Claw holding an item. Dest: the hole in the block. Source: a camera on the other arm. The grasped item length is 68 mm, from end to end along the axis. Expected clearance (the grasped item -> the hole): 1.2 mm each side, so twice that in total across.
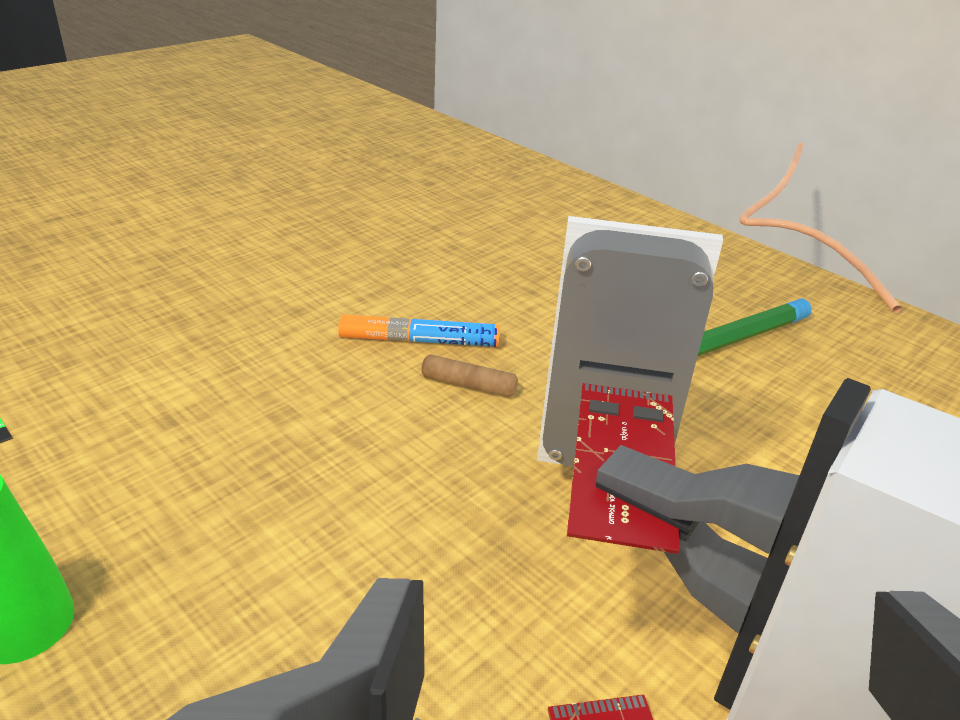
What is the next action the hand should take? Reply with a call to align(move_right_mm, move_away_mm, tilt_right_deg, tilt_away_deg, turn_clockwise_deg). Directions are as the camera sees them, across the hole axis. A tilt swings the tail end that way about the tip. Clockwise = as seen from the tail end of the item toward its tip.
align(-0.6, -0.1, 0, 0, 0)
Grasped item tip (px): [626, 390]
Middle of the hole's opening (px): [625, 371]
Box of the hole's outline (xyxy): [578, 360, 673, 382]
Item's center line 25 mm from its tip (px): [625, 439]
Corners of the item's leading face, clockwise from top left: [582, 382], [672, 395], [671, 399], [582, 386]
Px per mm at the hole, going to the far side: 2.4
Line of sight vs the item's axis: 36°
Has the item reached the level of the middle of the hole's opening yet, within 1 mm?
No
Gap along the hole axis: 11.3 mm
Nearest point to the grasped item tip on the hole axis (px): [625, 390]
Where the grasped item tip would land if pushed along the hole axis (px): [627, 371]
